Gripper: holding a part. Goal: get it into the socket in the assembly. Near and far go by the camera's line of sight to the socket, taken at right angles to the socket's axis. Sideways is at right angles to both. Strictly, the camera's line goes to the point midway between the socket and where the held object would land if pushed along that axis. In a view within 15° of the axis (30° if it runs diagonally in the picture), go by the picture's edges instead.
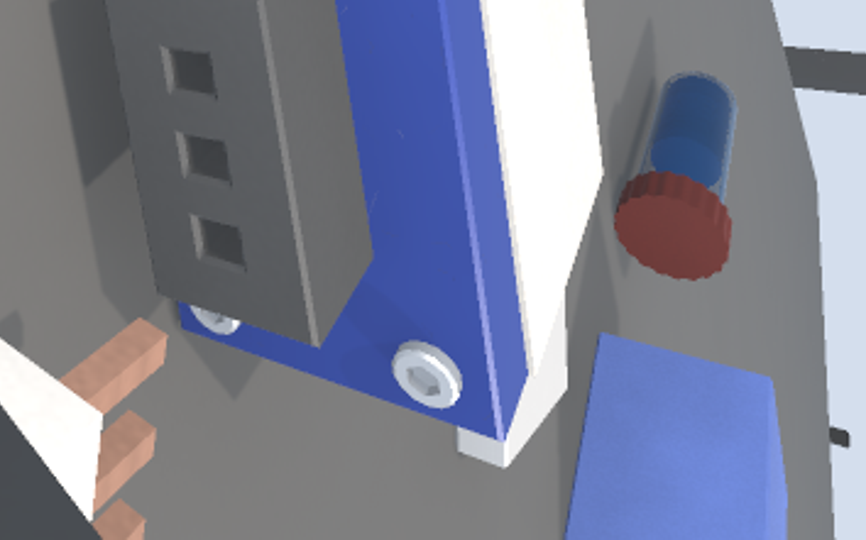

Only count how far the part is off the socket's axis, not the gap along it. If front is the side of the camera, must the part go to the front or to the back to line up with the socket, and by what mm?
To the front, 10.6 mm.
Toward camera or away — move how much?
10.6 mm toward the camera.
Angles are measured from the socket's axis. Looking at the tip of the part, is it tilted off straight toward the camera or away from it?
Away
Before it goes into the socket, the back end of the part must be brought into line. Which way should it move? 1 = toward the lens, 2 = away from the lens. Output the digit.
2
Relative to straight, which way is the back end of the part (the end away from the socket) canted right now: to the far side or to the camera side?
Camera side
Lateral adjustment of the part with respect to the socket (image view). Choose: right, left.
Left
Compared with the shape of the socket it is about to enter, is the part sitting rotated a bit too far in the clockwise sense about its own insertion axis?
Yes
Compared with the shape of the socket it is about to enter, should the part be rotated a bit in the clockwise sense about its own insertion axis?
No
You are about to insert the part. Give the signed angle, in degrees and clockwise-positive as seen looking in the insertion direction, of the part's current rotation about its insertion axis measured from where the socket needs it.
+12°
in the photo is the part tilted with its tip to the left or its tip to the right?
right
